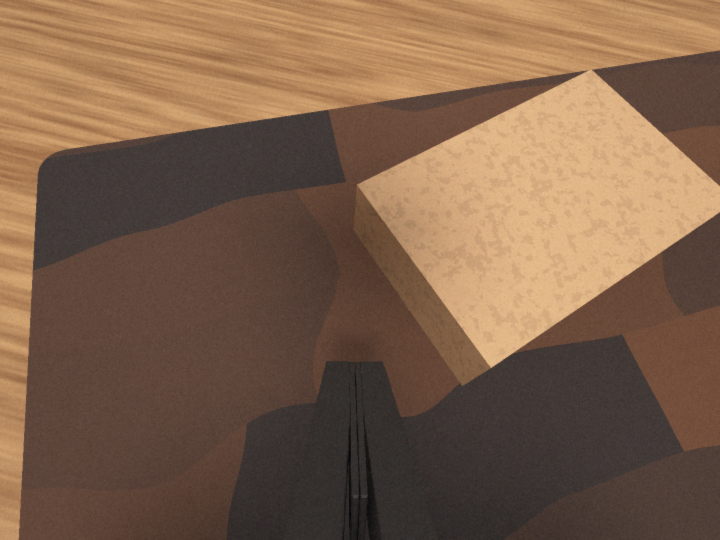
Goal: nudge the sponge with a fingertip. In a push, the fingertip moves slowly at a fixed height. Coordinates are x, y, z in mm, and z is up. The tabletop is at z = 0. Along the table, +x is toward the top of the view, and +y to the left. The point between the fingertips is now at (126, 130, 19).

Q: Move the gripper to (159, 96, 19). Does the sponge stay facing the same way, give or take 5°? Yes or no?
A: Yes

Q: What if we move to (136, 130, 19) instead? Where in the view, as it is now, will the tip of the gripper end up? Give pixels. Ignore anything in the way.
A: (354, 342)

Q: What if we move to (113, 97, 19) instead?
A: (491, 439)

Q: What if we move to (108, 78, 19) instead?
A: (576, 465)

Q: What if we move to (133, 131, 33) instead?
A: (351, 343)
